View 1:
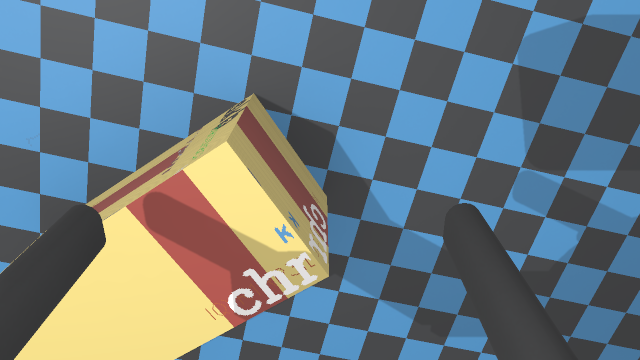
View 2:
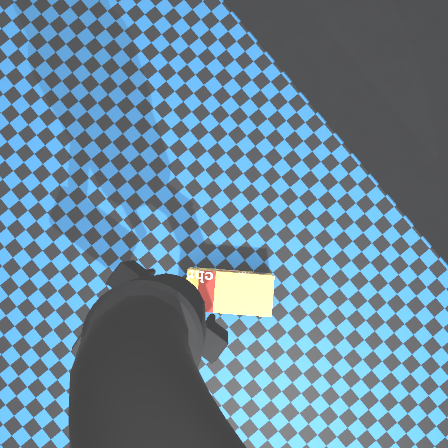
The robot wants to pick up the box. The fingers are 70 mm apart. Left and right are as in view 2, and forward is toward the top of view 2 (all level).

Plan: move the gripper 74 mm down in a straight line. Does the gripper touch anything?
Yes
